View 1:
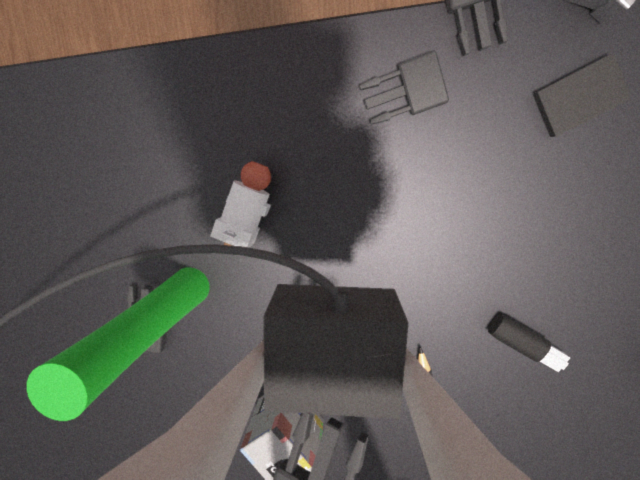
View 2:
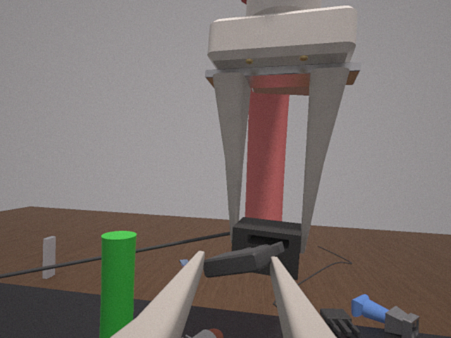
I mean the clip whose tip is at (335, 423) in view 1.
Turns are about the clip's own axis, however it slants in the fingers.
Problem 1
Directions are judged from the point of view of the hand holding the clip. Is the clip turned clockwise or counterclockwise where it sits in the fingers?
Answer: Counterclockwise

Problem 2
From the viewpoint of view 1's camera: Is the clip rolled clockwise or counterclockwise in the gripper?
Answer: Clockwise
